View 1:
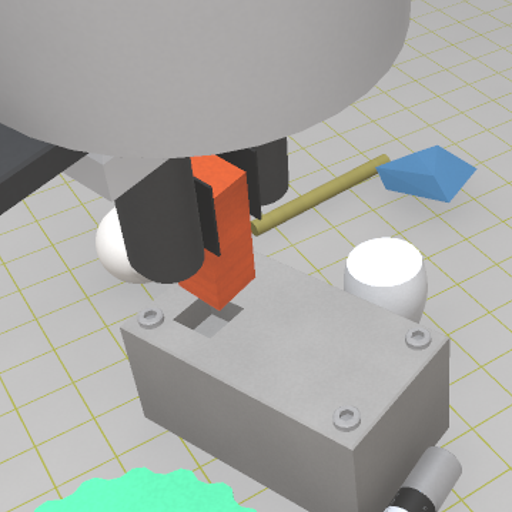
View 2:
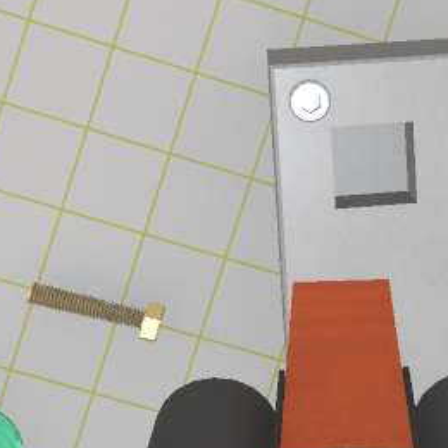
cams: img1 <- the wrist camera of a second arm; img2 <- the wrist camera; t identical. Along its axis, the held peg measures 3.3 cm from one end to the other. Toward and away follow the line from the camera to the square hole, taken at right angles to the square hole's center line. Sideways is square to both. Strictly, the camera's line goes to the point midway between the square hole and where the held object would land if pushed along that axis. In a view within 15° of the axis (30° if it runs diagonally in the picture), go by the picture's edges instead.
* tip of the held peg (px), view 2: (342, 324)
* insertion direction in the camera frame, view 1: [0.01, 0.80, 0.60]
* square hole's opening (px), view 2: (374, 165)
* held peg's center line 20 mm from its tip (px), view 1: (209, 219)
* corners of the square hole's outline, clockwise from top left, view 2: (330, 127), (413, 121), (417, 202), (335, 209)
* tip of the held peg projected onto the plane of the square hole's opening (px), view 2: (326, 265)

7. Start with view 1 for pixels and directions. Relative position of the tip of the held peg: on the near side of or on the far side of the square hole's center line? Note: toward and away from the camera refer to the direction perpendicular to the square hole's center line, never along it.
near side

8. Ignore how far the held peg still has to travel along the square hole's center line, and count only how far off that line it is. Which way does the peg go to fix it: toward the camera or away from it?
Away from the camera, 16.3 mm.

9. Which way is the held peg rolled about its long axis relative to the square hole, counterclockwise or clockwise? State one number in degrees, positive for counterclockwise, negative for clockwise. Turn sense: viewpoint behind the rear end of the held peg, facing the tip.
-1

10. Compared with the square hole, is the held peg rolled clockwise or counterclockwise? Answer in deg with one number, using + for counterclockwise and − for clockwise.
-1
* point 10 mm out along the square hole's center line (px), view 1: (202, 284)
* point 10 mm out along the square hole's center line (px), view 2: (383, 179)
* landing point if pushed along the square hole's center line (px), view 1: (231, 356)
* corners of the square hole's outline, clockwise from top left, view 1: (172, 319), (207, 290), (244, 308), (210, 338)
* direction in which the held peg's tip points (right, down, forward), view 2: [0.01, -0.21, 0.98]
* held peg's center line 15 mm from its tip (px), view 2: (344, 396)

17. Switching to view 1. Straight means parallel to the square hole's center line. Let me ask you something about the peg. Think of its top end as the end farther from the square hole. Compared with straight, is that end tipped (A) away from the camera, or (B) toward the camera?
B

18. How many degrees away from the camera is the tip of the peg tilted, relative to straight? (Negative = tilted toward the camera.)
10°

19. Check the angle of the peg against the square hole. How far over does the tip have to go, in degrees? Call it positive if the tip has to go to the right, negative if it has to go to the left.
+2°
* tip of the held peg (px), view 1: (217, 281)
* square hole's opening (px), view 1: (208, 314)
